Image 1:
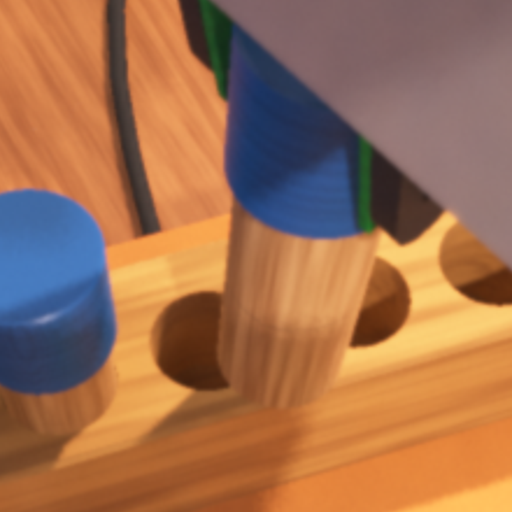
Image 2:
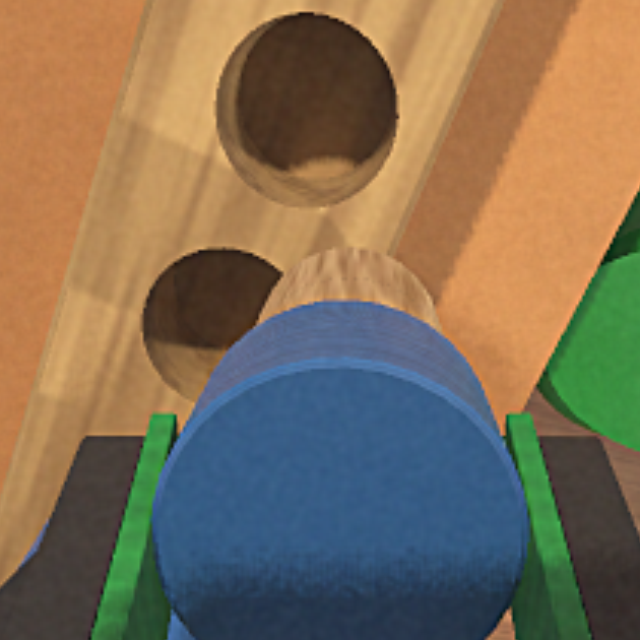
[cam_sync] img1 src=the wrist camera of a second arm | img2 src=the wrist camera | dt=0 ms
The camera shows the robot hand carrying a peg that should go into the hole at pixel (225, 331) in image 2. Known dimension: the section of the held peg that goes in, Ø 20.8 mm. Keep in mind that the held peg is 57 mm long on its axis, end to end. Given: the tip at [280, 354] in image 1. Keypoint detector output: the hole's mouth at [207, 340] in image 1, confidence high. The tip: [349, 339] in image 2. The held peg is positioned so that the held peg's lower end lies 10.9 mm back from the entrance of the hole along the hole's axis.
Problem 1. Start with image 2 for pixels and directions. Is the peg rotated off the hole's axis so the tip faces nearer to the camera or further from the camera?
Further
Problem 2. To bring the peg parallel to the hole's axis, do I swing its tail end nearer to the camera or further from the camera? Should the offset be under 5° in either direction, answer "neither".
neither
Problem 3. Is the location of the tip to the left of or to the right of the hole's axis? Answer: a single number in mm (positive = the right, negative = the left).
15
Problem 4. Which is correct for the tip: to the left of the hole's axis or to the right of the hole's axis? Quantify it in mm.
15 mm right
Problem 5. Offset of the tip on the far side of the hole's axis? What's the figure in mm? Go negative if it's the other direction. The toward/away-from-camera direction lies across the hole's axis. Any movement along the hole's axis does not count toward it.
-6
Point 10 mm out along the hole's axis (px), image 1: [207, 304]
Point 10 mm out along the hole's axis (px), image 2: [214, 356]
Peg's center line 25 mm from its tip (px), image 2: [346, 400]
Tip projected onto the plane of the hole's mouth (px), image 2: [350, 313]
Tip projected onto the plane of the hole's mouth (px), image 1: [275, 390]
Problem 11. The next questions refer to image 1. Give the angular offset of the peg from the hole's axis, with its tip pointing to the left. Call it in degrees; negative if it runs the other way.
3
